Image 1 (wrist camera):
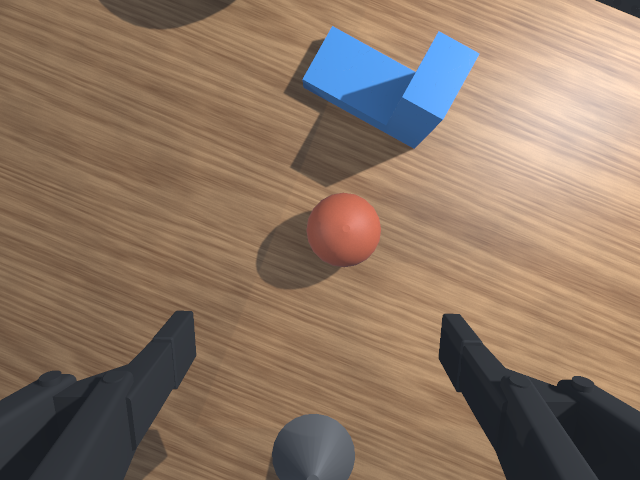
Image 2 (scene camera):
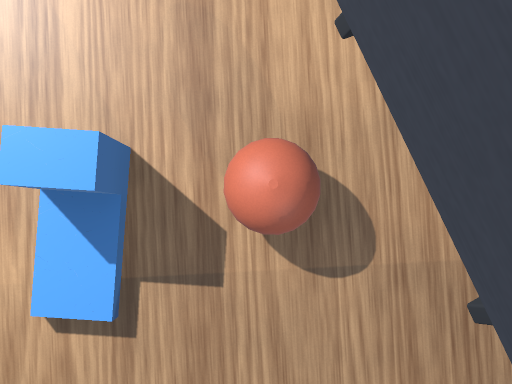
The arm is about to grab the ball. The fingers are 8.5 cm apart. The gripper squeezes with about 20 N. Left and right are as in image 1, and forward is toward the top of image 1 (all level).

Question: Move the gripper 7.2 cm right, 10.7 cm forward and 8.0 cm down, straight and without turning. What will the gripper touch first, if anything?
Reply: Nothing

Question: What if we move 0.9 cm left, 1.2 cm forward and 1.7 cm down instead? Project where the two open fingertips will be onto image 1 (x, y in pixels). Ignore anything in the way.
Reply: [186, 293] and [404, 295]

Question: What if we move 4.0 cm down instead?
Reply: [222, 313] and [411, 315]

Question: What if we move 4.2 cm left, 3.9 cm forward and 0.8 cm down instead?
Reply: [88, 223] and [319, 226]

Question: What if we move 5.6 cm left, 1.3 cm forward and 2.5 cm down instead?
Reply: [78, 288] and [284, 291]

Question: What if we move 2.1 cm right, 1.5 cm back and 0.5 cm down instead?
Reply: [257, 371] and [493, 374]

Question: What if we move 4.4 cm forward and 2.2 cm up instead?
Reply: [171, 198] and [462, 202]

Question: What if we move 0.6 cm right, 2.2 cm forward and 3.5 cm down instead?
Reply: [234, 264] and [428, 267]

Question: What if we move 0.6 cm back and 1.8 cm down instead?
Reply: [210, 337] and [425, 340]
